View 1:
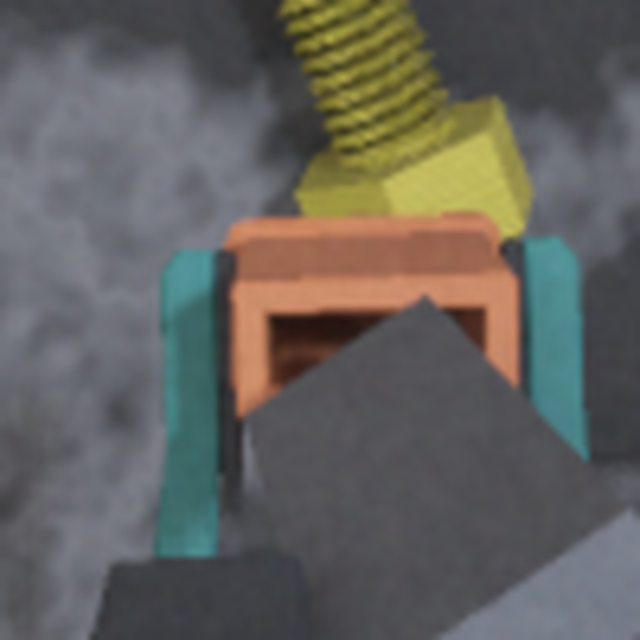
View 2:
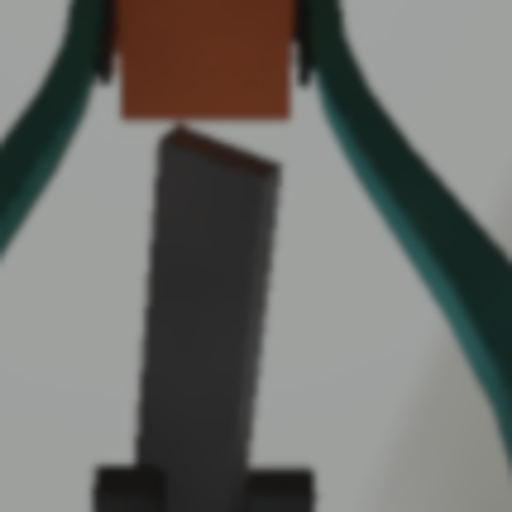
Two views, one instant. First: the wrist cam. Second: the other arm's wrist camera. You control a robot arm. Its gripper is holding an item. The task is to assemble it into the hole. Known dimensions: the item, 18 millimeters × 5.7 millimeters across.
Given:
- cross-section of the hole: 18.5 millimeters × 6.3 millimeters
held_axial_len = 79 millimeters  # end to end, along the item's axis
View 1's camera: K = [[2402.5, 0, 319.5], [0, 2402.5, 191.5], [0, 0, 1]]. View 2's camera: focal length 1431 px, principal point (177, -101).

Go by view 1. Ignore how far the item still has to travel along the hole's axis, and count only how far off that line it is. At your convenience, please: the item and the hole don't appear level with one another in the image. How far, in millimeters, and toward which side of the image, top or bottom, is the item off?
Toward the bottom, 2 mm
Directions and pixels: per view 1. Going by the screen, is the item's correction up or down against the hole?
The correction is up on the screen.
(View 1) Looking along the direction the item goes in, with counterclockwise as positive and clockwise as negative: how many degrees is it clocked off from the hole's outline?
31°
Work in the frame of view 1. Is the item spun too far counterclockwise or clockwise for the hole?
Counterclockwise
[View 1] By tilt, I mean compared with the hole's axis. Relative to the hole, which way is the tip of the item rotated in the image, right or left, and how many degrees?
Left, 4 degrees
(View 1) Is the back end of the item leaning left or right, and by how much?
Right, 4°
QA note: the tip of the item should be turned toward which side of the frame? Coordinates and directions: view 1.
Right
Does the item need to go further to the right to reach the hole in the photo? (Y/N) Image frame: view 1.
Y
